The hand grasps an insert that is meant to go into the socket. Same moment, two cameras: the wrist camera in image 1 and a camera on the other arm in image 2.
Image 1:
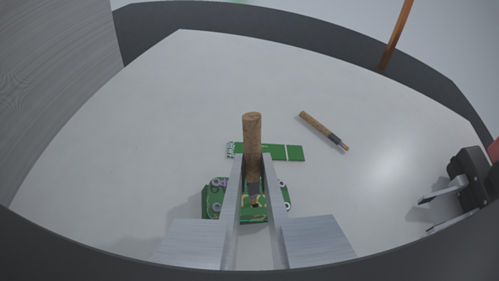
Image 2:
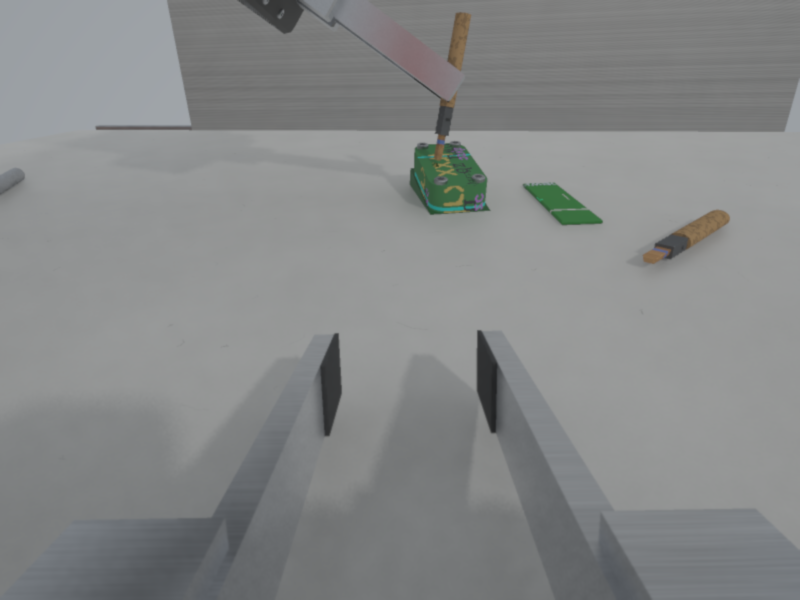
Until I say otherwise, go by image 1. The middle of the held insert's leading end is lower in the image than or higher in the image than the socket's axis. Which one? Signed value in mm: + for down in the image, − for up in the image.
-1.0

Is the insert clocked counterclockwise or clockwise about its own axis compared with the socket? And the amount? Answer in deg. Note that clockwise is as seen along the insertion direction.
Can't tell exactly from this view: somewhere between 0.0° and 32.0° counterclockwise. A closer look or another angle would help.

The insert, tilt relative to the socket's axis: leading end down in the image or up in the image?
Down

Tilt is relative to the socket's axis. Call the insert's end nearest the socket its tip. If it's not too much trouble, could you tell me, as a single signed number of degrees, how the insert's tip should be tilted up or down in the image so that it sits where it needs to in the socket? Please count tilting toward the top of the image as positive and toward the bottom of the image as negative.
+9.9°

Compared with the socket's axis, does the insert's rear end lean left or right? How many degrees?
Left, 16.7°

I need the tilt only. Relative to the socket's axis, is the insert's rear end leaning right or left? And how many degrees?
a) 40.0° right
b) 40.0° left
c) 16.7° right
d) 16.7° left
d
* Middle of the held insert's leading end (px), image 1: (253, 202)
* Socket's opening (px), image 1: (255, 205)
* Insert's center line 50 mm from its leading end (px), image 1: (252, 150)
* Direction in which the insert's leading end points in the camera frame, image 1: [0.03, 0.78, 0.62]
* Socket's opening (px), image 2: (435, 164)
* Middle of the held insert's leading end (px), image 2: (437, 160)
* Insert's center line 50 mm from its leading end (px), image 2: (455, 60)
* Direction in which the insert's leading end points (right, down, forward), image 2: [-0.16, 0.94, 0.31]
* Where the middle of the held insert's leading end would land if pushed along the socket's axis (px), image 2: (436, 163)
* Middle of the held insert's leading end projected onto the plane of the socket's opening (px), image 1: (252, 203)

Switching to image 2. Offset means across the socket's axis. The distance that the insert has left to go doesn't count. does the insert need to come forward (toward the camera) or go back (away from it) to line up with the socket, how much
forward, 1.9 mm

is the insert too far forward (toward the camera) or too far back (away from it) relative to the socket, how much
too far back, 1.9 mm
